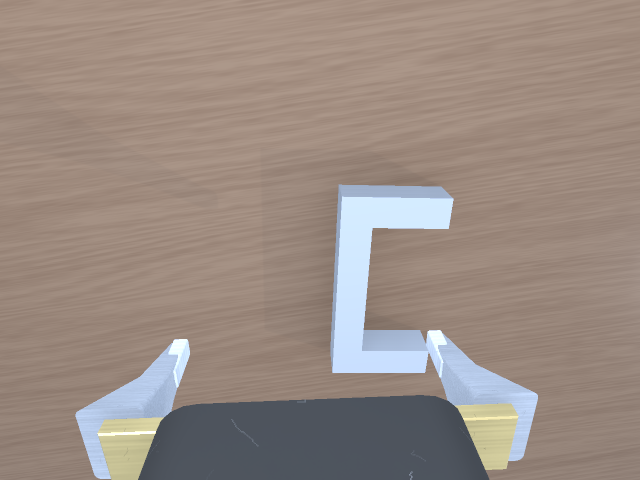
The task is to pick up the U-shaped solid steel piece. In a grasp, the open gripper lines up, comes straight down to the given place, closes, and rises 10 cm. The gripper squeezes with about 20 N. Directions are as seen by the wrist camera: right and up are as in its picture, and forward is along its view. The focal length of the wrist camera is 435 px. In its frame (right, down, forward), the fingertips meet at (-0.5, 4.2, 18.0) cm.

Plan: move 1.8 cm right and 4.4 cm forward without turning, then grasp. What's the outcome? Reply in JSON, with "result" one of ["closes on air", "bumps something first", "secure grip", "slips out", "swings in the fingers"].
{"result": "secure grip"}

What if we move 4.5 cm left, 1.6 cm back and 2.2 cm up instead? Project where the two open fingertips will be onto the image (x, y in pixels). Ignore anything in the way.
(54, 297) and (317, 288)

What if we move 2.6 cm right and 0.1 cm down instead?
(253, 348) and (489, 340)

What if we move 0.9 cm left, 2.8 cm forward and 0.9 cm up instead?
(188, 312) and (394, 305)

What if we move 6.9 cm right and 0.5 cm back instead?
(358, 350) and (599, 342)
